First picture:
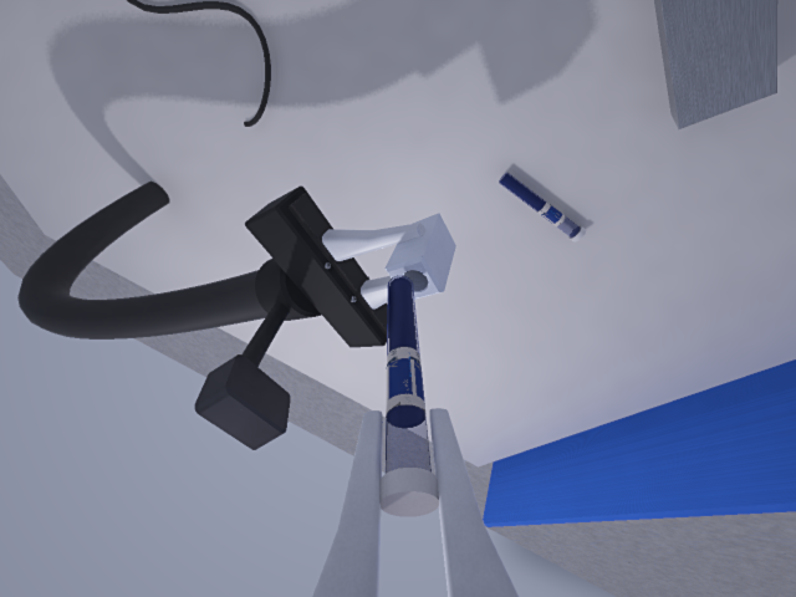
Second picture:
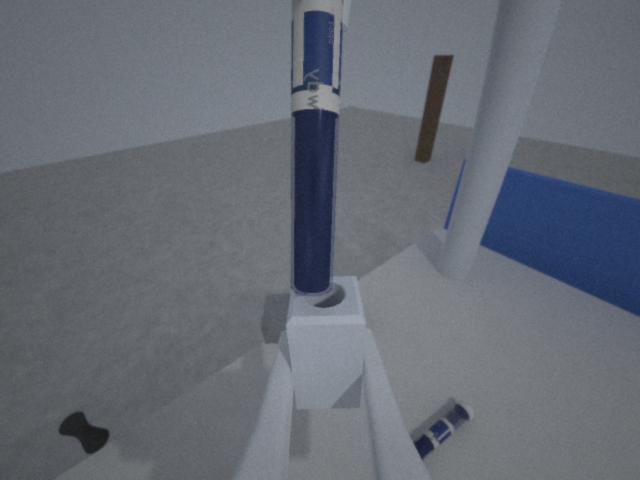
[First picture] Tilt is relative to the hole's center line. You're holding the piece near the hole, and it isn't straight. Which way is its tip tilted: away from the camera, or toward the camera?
away
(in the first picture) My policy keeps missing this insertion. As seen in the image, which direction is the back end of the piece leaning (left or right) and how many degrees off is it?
Right, 14 degrees
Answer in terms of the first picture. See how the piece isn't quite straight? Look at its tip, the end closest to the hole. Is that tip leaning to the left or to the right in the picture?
Left
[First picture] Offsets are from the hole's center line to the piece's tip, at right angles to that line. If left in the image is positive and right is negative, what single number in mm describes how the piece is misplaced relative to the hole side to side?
+7.1 mm
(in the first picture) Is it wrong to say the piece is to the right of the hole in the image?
Yes
